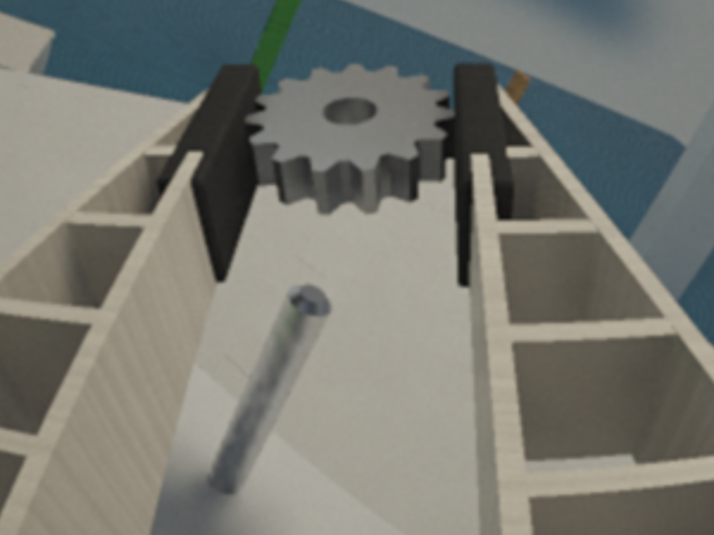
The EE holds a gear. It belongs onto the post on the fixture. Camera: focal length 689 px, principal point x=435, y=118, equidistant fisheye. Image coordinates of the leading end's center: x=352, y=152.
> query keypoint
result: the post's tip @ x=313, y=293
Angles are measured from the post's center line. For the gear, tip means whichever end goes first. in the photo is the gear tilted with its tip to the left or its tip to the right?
right

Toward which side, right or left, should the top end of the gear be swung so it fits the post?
right
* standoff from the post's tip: 26 mm
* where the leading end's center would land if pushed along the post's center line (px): x=294, y=277

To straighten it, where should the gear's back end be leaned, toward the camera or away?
It should be leaned away from the camera.
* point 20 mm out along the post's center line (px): x=359, y=197
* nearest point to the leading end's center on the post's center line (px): x=374, y=167

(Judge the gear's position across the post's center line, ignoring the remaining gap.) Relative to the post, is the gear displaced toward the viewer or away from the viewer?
Away from the viewer

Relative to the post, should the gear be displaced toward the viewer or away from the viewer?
Toward the viewer
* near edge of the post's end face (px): x=310, y=300
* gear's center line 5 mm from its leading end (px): x=350, y=124
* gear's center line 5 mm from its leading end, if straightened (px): x=365, y=124
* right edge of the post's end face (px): x=326, y=299
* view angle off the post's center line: 57 deg

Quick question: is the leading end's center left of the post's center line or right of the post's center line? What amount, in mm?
left, 4 mm
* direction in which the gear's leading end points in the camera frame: [0.00, 0.86, 0.51]
